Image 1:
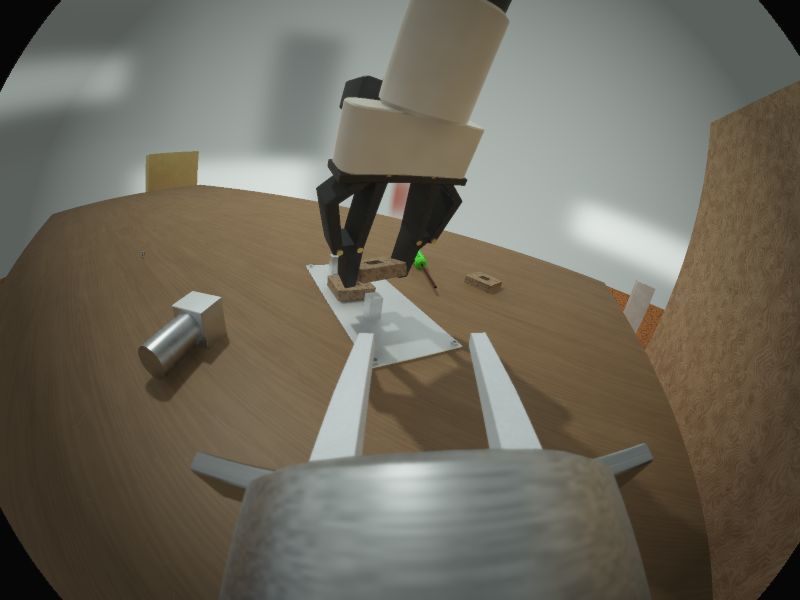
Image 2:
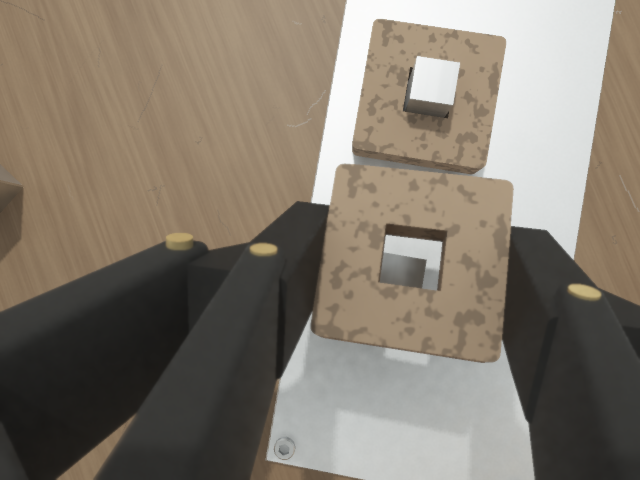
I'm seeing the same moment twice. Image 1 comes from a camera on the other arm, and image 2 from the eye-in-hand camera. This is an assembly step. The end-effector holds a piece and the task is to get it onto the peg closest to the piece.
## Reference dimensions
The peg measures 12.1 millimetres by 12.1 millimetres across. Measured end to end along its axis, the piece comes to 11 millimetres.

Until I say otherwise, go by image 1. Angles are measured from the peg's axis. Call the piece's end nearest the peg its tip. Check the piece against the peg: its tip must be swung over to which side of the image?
Left

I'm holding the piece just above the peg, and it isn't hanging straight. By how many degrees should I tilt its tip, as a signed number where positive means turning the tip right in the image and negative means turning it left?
-10°

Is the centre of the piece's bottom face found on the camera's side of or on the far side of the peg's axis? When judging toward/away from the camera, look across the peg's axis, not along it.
far side

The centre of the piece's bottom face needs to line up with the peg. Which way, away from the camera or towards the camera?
towards

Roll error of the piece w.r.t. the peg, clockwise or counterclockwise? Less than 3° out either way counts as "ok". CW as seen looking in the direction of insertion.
ok

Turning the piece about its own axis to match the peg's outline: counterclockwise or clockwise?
clockwise

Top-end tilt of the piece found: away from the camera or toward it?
The top end is tilted 7° away from the camera.
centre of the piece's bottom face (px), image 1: [374, 274]
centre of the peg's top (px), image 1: [374, 295]
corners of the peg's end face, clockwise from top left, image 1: [365, 293], [377, 292], [383, 297], [370, 299]
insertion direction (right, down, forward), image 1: [-0.16, 0.89, 0.41]
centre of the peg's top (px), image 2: [401, 277]
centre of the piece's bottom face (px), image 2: [410, 265]
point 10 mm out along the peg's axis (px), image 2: [405, 278]
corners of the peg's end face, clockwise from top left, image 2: [383, 252], [426, 259], [419, 302], [376, 295]
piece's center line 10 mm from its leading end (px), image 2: [412, 257]
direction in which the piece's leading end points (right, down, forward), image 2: [0.12, 0.24, 0.96]
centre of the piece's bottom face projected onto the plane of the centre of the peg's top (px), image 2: [402, 264]
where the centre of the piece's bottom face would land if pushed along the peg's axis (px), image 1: [372, 293]

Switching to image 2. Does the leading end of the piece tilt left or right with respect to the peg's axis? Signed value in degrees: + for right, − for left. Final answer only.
4
